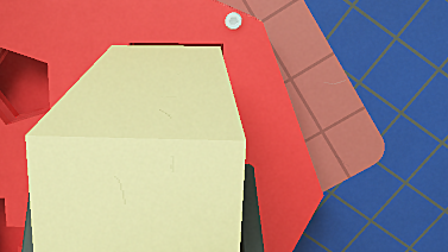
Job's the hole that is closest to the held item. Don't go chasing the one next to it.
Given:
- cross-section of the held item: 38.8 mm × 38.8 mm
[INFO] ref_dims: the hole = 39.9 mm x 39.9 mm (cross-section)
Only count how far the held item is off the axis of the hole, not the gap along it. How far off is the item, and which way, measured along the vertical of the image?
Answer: 3.7 mm toward the top
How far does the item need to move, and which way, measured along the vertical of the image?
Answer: 3.7 mm toward the bottom
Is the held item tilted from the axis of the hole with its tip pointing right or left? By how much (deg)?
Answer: right, 0.1°
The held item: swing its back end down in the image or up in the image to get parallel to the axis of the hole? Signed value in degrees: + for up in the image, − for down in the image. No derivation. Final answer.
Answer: 1.5
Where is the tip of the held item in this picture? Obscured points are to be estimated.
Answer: (165, 98)
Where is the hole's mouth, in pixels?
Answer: (175, 89)
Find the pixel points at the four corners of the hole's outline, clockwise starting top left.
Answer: (128, 42), (223, 43), (219, 135), (129, 133)
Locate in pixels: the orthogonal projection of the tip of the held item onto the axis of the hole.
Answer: (171, 108)
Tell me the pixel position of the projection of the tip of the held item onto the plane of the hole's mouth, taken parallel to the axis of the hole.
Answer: (169, 81)
